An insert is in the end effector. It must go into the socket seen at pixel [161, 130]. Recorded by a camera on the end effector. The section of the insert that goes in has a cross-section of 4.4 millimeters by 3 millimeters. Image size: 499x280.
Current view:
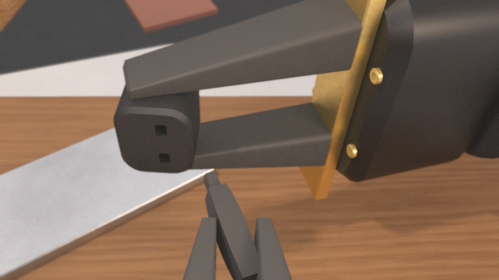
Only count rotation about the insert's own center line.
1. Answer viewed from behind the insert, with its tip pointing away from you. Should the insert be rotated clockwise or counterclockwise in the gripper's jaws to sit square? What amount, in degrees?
Counterclockwise, 10°
